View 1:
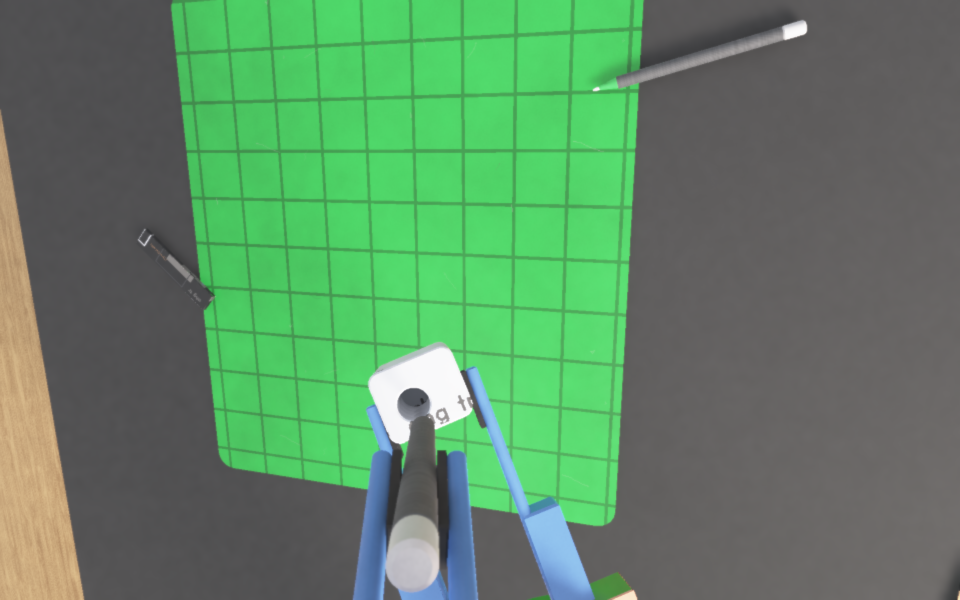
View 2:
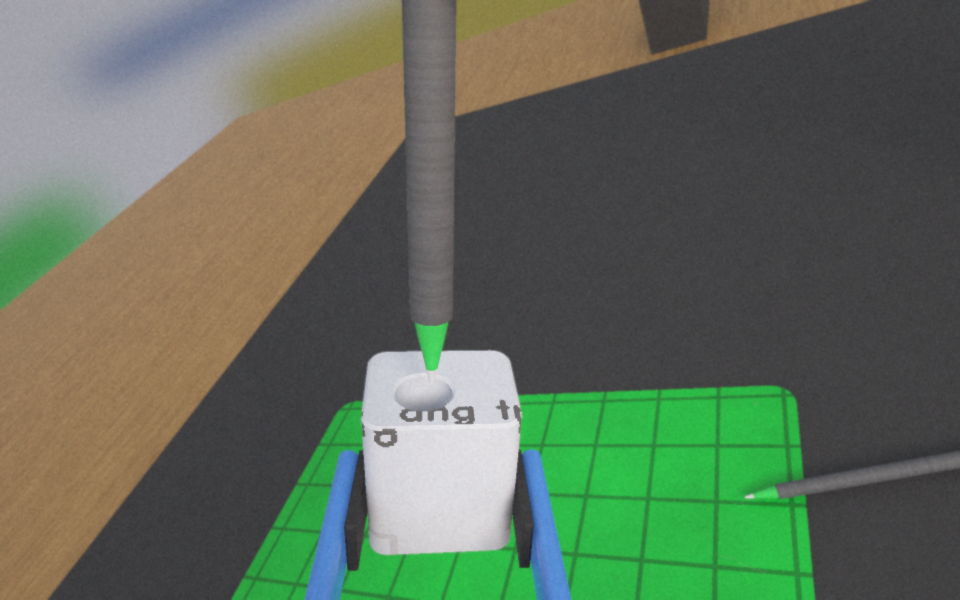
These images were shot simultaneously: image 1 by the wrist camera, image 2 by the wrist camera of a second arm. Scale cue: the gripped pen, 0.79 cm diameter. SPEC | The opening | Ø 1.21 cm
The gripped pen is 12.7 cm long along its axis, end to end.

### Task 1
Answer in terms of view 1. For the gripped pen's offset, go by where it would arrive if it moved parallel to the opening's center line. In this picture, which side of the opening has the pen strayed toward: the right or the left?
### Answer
It has strayed toward the right.

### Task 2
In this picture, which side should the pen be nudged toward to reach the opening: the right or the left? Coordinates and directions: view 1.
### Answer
It should be nudged toward the left.

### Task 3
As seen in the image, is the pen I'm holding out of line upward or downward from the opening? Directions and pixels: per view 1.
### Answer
downward
